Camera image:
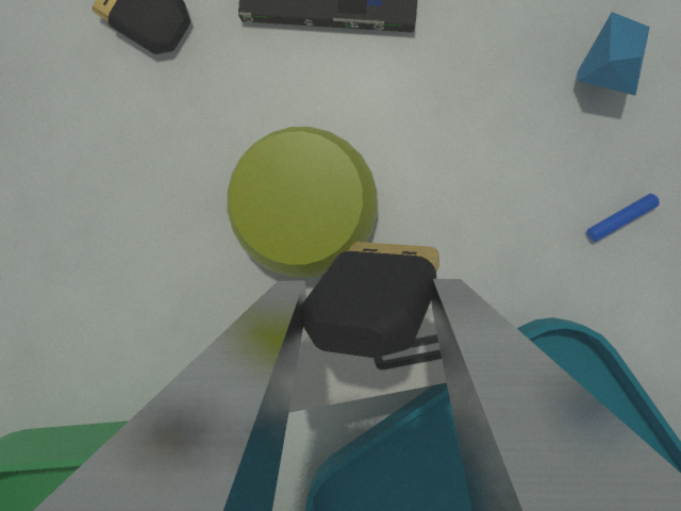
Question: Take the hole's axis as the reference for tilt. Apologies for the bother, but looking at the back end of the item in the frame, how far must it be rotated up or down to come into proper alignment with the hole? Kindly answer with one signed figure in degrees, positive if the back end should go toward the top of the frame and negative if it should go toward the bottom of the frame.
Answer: +27°
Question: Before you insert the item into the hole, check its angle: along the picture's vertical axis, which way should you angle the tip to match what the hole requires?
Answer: Down
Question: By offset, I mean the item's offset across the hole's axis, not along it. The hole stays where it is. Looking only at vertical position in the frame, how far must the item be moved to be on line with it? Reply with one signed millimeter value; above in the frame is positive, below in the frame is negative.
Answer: -30.3 mm
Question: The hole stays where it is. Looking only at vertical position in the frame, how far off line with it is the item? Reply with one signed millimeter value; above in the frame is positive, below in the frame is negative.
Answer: +30.3 mm
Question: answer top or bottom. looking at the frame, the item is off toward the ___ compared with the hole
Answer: top
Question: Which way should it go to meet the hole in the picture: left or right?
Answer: Right
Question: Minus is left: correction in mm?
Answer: 6.7 mm
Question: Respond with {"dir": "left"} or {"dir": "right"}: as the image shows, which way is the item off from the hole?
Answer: {"dir": "left"}
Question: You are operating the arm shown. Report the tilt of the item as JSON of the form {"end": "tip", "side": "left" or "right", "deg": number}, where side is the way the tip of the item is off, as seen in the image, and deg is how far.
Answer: {"end": "tip", "side": "right", "deg": 18}
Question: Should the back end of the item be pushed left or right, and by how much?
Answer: Right, 18°
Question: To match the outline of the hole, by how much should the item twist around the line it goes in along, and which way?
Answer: Anticlockwise, 11°.
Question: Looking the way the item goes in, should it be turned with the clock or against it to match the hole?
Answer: Against it
